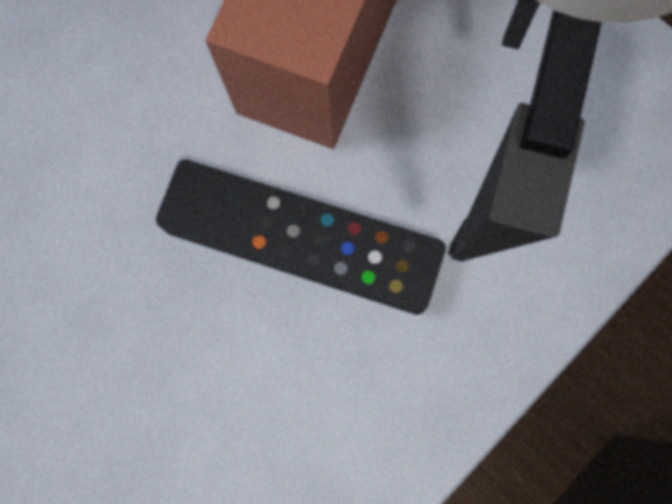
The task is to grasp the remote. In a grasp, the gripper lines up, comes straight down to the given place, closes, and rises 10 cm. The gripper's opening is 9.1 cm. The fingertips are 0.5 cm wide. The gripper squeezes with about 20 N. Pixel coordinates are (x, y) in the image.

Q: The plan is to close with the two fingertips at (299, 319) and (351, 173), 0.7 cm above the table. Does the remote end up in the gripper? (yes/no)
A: yes
